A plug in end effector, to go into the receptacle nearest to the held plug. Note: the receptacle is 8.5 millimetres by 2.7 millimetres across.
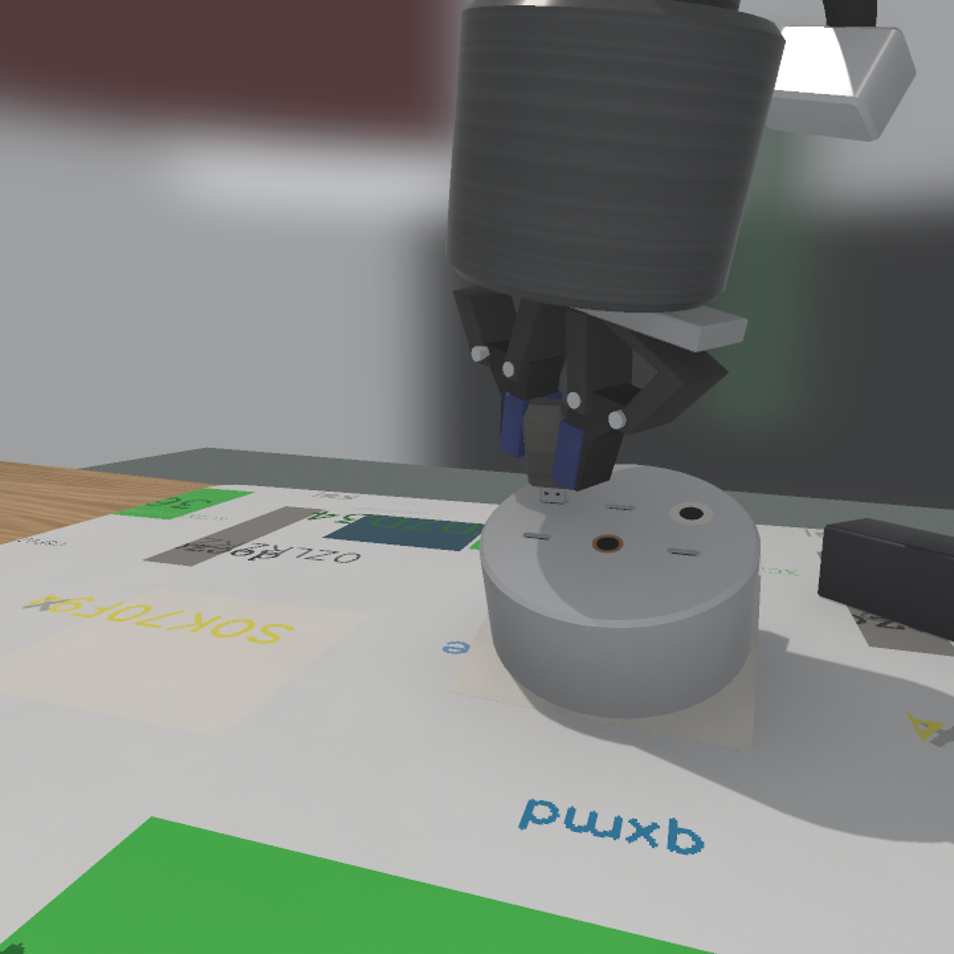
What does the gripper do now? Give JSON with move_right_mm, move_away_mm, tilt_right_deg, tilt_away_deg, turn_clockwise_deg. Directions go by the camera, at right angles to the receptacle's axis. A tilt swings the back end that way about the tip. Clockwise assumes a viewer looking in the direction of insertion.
{"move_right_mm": 0.0, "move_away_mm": 0.0, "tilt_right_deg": 0, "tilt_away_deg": 0, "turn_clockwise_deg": 0}

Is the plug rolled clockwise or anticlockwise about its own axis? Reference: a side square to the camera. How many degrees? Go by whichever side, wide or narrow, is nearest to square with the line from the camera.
clockwise, 17°

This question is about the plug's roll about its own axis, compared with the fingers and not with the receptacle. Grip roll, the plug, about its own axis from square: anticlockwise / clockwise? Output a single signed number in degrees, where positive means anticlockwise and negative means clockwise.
31
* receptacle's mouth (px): [554, 501]
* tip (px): [553, 500]
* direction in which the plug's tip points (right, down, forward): [0.12, 0.86, 0.50]
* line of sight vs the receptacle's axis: 58°
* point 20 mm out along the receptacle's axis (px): [549, 445]
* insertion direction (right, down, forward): [0.12, 0.86, 0.50]

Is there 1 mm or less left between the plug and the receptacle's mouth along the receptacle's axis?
yes
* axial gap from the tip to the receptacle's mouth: 0 mm
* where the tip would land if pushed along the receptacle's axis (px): [553, 501]
